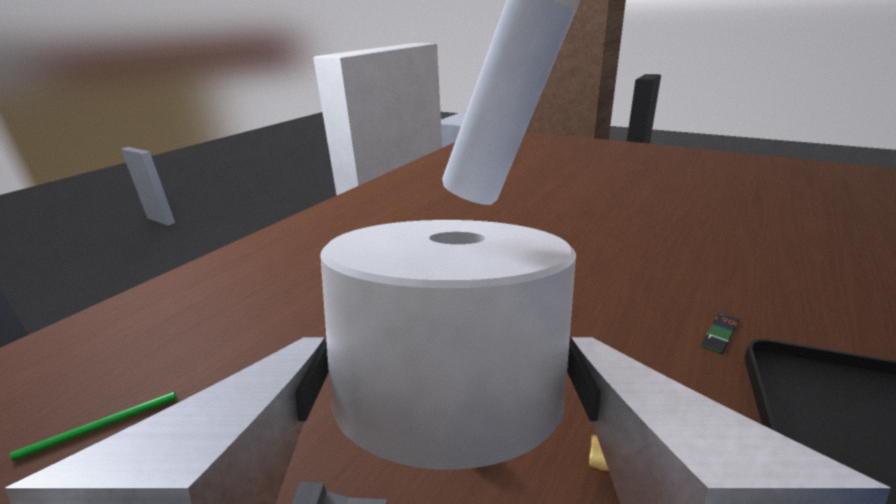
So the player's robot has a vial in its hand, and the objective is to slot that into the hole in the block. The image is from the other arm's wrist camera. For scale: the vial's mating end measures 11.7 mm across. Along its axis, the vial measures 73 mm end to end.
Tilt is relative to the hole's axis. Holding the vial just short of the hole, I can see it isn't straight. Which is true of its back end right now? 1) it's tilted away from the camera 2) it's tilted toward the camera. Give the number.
2
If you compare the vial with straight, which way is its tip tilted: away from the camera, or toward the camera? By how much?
Away from the camera, 8.1 degrees
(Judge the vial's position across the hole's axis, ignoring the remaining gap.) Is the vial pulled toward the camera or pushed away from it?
pulled
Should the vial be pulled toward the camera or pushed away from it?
pushed
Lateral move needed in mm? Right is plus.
-2.2 mm
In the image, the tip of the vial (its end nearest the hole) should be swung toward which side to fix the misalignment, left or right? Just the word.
right
